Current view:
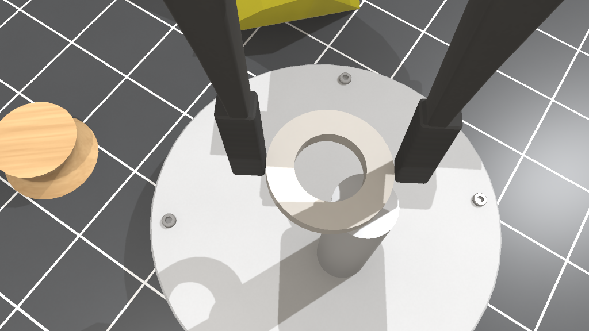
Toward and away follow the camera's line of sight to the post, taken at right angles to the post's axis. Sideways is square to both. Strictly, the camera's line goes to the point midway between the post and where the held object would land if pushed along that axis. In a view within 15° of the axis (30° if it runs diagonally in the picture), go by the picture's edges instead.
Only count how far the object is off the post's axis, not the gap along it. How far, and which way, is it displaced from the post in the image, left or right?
12.6 mm left
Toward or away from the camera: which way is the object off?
Away from the camera
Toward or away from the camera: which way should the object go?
Toward the camera
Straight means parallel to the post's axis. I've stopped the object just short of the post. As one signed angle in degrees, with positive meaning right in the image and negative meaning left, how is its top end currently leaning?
3°
